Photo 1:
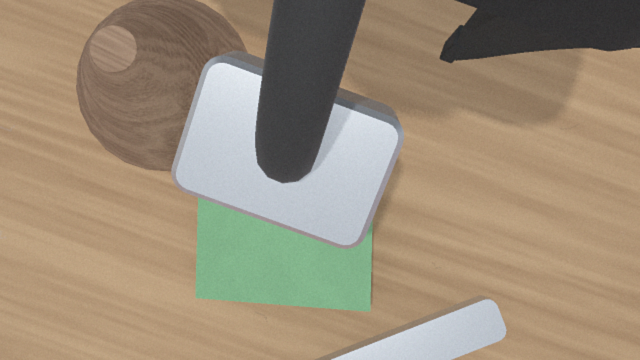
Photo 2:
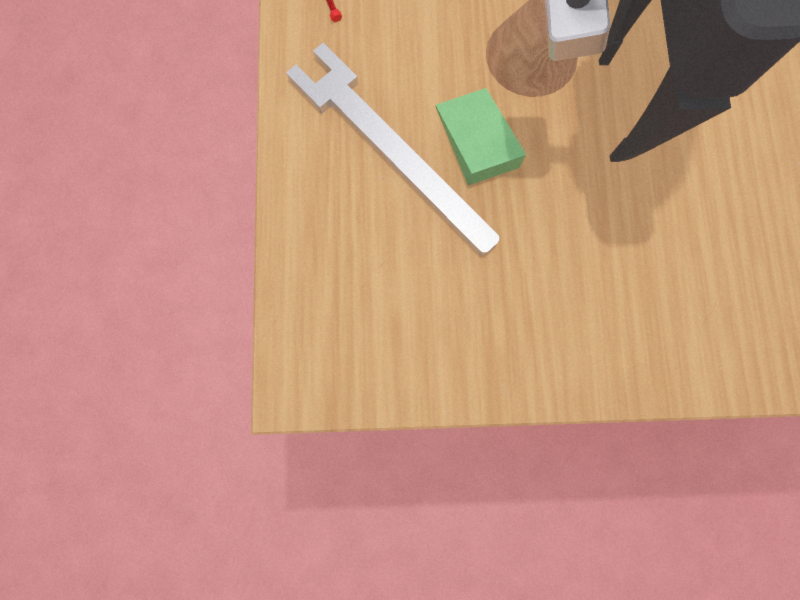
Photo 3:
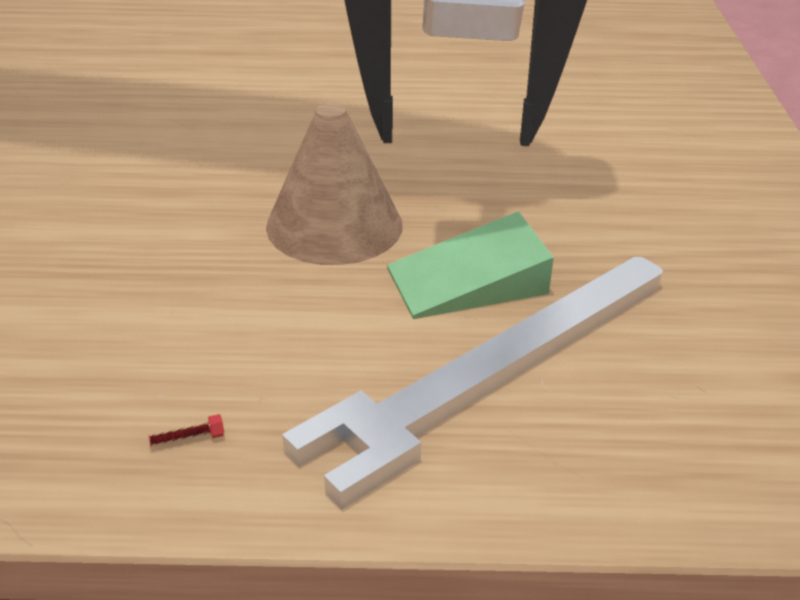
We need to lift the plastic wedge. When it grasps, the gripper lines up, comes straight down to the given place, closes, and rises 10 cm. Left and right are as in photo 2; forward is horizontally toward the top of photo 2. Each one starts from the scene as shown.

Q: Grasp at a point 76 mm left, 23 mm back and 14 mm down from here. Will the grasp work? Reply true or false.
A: false

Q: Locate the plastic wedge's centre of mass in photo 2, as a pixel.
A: (482, 142)

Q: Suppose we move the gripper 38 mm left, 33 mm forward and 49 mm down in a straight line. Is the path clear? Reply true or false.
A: false

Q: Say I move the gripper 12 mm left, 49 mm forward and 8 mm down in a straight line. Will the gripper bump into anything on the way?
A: No

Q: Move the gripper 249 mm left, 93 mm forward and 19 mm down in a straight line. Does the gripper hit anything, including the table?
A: Yes.
